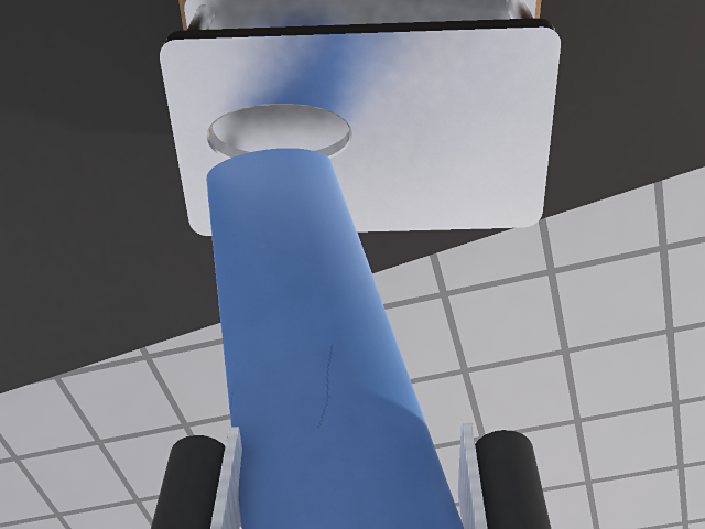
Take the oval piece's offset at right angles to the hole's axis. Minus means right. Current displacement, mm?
0.9 mm
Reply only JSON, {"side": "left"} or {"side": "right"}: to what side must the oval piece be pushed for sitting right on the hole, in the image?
{"side": "right"}
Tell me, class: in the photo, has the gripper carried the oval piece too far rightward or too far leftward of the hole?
It has carried it too far leftward.
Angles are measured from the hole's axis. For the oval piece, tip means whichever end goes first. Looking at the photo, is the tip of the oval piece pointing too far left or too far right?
It's pointing too far left.
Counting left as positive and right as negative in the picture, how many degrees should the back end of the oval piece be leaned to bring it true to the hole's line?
11°
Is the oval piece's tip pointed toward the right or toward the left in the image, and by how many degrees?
Toward the left, 11°
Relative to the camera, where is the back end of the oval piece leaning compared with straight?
Toward the camera
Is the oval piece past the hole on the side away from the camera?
Yes
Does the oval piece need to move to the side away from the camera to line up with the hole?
No
